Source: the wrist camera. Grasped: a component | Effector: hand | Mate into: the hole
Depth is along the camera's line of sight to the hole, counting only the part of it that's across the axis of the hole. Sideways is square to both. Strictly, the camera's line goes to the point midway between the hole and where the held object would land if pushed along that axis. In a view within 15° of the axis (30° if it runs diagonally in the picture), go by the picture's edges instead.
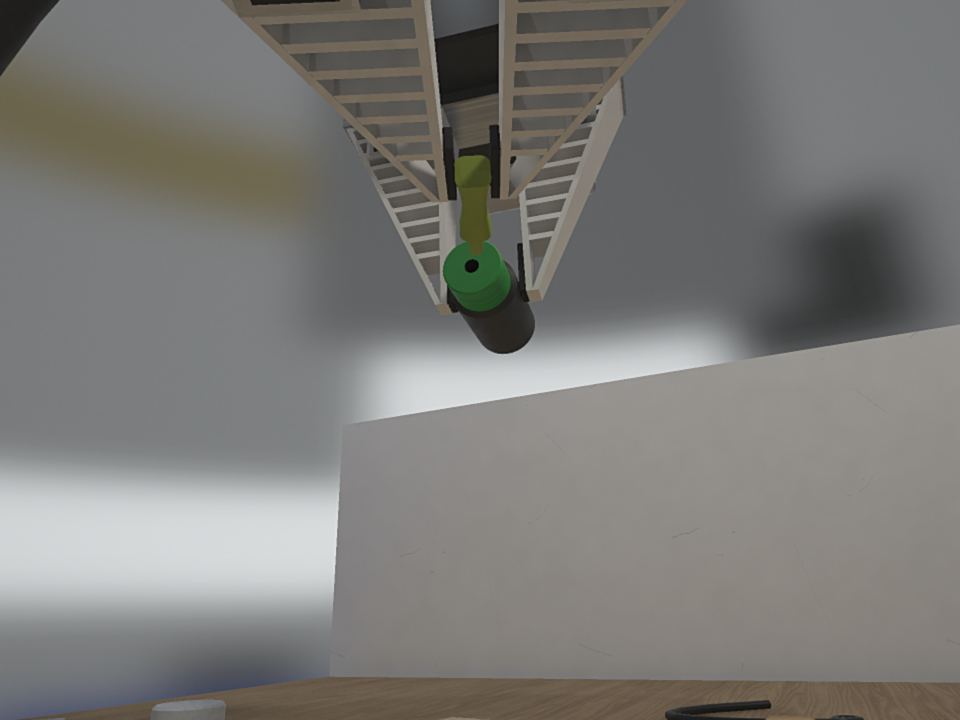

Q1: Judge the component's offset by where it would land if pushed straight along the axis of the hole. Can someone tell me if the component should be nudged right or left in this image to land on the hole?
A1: It should be nudged left.
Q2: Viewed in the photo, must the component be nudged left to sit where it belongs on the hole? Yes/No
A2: Yes
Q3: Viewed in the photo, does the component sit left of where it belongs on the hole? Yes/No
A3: No
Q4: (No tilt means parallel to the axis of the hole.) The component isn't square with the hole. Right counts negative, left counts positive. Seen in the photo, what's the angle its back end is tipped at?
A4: -13°
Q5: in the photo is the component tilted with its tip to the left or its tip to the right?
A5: left
